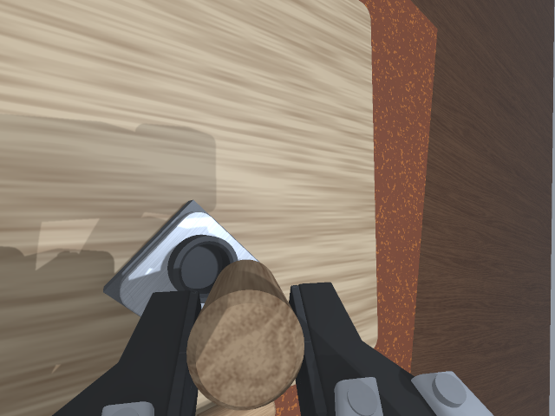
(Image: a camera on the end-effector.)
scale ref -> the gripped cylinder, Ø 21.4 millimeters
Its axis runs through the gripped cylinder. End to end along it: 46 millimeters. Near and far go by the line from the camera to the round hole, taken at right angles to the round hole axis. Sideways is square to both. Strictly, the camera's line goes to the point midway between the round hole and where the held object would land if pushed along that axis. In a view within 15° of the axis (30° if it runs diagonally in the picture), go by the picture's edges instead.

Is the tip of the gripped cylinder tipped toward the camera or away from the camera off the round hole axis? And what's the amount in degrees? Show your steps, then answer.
Tip at [245, 289]
30 mm back along its center line: [246, 321]
If it were straight, that would be at [297, 316]
The difference has a component of 37.4 px toward the camera
At about 3.34 px/mm, that's 37.4 / 3.34 = 11.2 mm
Its back end leans asin(11.2 / 30) = 22° that way, so its tip points away from the camera
Answer: Away, 22 degrees
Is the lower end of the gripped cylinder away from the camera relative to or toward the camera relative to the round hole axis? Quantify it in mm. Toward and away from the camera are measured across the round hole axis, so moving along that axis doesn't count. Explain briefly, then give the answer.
Tip at [245, 289], round hole at [208, 269]
Gap along the axis ≈ 46.0 mm
Pushed straight in, it lands at [205, 268]
Its miss has a component of 2.7 px toward the camera
Scale that way ≈ 1.91 px/mm
Offset = 2.7 / 1.91 = 1.4 mm
Answer: Toward, 1.4 mm
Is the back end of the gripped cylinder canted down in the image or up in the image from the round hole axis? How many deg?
Down, 12 degrees
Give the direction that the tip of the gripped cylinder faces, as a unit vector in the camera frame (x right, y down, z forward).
[-0.12, 0.06, 0.99]
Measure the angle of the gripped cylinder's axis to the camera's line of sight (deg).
14 degrees
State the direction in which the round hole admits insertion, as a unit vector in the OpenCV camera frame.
[-0.53, 0.03, 0.84]
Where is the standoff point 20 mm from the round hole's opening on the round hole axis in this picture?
[222, 276]
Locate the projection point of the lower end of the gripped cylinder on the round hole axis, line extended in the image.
[249, 290]
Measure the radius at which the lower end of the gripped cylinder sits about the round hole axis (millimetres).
1.4 mm
